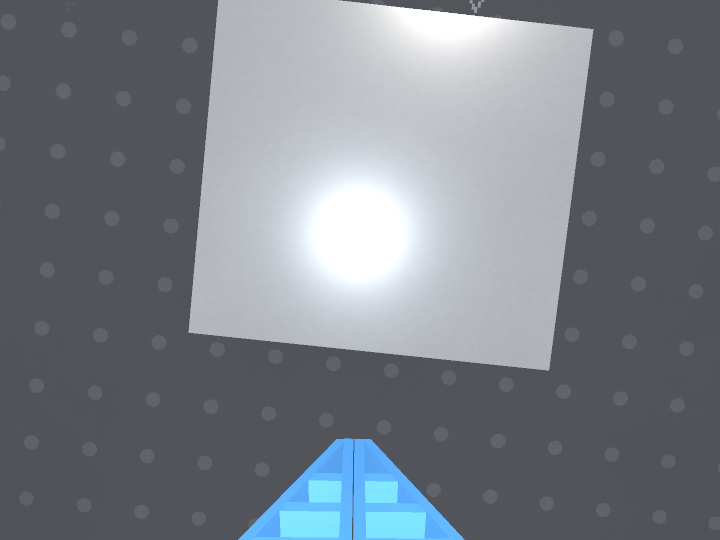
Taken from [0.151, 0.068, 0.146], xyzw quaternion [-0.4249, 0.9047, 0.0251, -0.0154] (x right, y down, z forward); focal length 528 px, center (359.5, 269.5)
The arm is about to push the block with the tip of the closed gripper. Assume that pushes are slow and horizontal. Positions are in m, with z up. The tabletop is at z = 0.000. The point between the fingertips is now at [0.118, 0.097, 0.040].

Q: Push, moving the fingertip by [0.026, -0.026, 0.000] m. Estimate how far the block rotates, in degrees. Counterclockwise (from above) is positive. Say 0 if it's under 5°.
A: 0
